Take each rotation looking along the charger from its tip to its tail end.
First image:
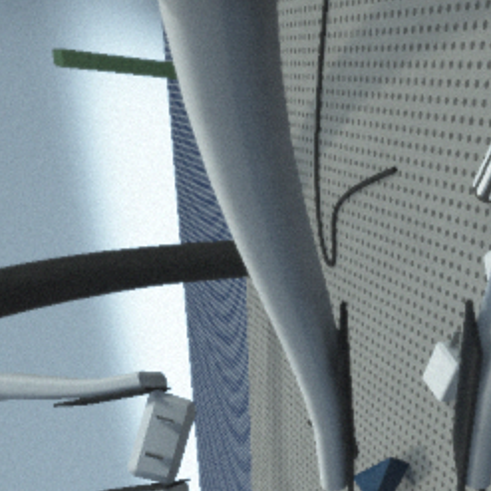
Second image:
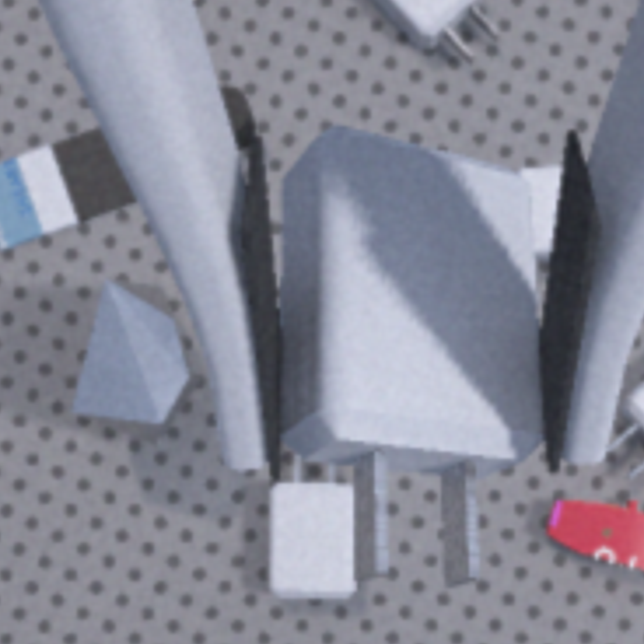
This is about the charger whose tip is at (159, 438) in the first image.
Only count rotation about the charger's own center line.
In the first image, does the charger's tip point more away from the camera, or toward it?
toward

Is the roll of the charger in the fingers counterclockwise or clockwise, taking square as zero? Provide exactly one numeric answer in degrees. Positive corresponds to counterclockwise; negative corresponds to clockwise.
-26.4
